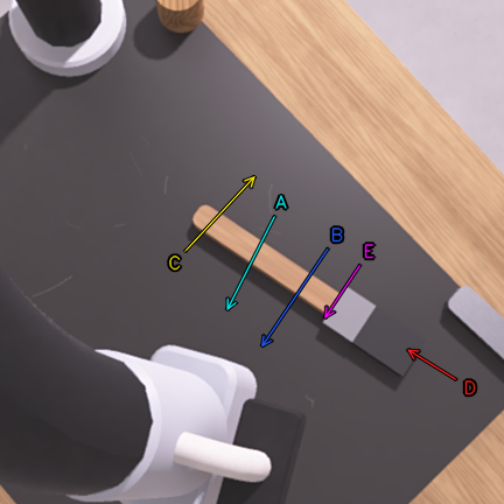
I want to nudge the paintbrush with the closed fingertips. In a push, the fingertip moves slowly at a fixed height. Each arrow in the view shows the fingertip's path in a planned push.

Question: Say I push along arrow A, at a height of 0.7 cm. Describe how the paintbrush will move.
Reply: It slides, and turns counterclockwise by about 35° (seen from above).
